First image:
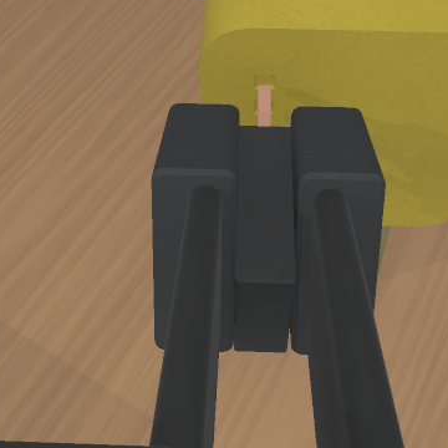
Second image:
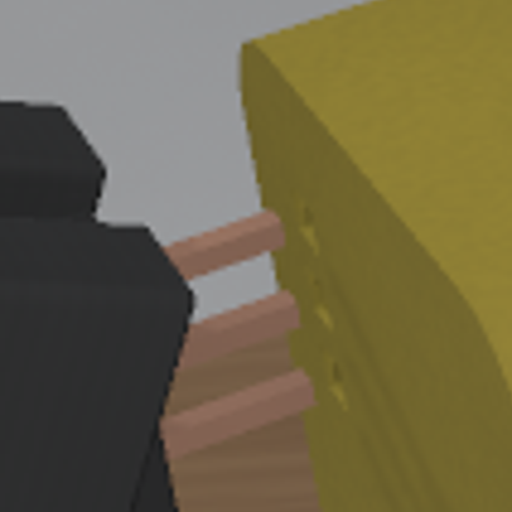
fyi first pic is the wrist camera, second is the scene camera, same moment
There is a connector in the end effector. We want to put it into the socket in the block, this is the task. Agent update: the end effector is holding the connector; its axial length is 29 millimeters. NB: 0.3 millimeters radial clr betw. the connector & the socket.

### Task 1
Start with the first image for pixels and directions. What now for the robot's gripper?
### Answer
It's lined up and straight, so guide it straight in.
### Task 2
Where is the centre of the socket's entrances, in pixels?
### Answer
(263, 107)
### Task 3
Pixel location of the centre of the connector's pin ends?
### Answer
(263, 115)
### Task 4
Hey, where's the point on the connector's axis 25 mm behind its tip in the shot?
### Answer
(262, 284)
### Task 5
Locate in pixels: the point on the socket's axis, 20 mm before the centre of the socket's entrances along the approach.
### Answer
(263, 235)
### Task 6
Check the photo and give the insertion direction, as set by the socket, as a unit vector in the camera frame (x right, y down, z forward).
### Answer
[0.03, -0.71, 0.70]
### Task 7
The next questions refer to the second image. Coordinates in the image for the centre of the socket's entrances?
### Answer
(319, 299)
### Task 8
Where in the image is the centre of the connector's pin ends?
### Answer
(294, 307)
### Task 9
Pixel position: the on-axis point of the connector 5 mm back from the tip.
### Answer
(203, 340)
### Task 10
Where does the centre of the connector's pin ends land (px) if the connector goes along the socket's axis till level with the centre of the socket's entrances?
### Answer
(319, 298)
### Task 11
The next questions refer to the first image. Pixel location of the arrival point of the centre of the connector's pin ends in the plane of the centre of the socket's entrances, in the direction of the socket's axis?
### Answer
(263, 107)
